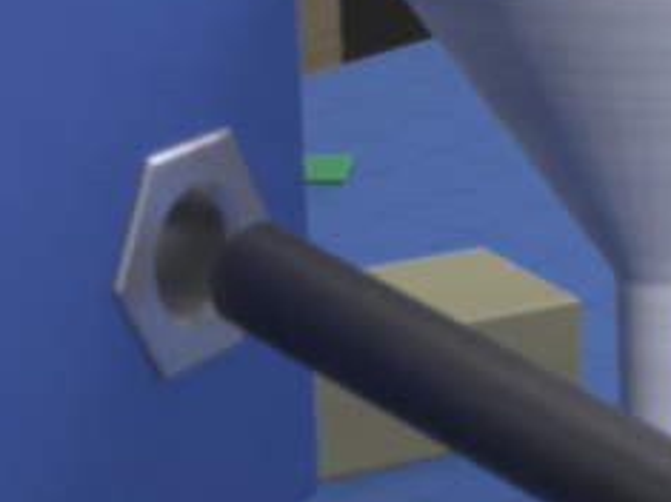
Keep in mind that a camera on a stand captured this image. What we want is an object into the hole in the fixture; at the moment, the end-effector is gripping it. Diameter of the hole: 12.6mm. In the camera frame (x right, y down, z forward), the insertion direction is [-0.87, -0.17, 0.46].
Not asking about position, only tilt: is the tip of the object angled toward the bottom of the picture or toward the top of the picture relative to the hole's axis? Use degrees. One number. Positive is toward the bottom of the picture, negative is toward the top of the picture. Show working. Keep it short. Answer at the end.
Tip at [251, 272]
30 mm back along its center line: [474, 396]
If it were straight, that would be at [521, 317]
The difference has a component of 85.1 px toward the bottom of the picture
At about 10.94 px/mm, that's 85.1 / 10.94 = 7.8 mm
Its back end leans asin(7.8 / 30) = 15° that way, so its tip points toward the top of the picture
Final answer: -15
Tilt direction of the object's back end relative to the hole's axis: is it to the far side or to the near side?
Near side
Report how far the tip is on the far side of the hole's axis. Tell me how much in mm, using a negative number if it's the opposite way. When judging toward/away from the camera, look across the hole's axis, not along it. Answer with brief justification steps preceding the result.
Tip at [251, 272], hole at [198, 255]
Gap along the axis ≈ 7.6 mm
Pushed straight in, it lands at [188, 262]
Its miss has a component of 9.5 px to the near side
Scale that way ≈ 5.85 px/mm
Offset = 9.5 / 5.85 = 1.6 mm
Final answer: -1.6
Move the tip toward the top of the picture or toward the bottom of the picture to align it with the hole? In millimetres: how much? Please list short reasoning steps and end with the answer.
Tip at [251, 272], hole at [198, 255]
Gap along the axis ≈ 7.6 mm
Pushed straight in, it lands at [188, 262]
Its miss has a component of 8.5 px toward the bottom of the picture
Scale that way ≈ 10.14 px/mm
Offset = 8.5 / 10.14 = 0.8 mm
Final answer: Up, 0.8 mm
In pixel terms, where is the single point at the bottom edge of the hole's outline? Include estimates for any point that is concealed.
[189, 318]
